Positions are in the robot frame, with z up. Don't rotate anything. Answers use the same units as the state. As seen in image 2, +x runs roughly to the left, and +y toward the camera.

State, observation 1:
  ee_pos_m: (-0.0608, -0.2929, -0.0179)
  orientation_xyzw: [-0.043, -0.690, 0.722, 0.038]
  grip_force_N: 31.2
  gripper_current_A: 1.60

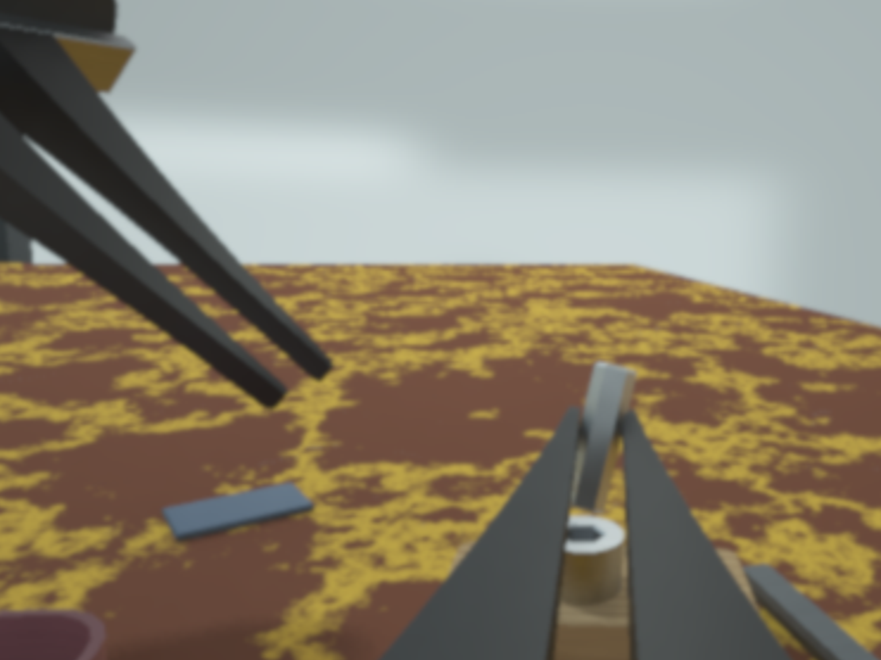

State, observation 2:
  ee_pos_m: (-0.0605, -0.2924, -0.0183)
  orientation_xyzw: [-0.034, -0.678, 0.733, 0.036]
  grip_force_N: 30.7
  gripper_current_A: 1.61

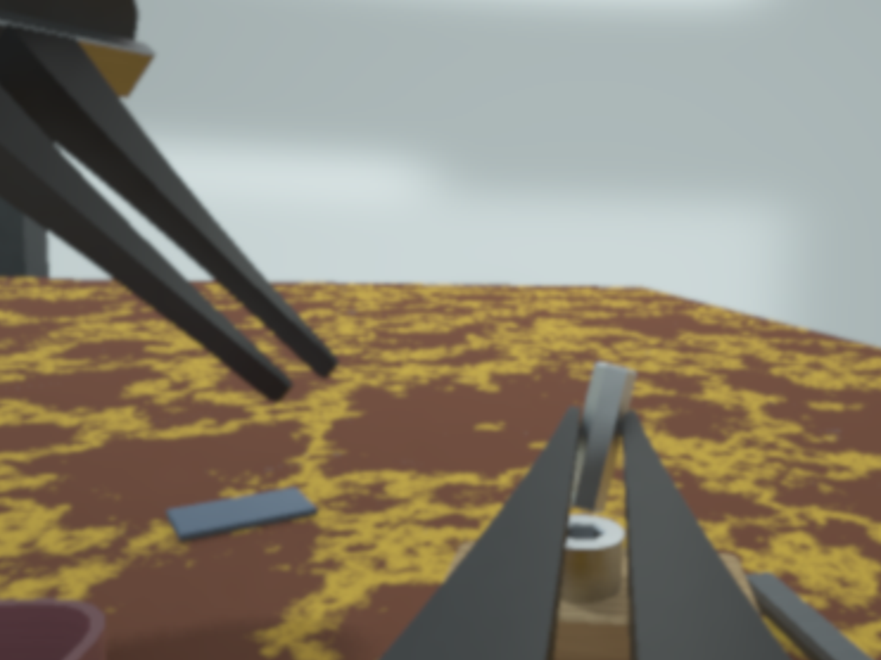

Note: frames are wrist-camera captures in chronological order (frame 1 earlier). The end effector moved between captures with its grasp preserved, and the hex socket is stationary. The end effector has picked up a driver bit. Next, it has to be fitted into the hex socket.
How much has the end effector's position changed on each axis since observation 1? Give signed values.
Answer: (0.0003, 0.0005, -0.0004)
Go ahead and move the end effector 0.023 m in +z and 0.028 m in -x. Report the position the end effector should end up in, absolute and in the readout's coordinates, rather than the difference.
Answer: (-0.0885, -0.2924, 0.0047)
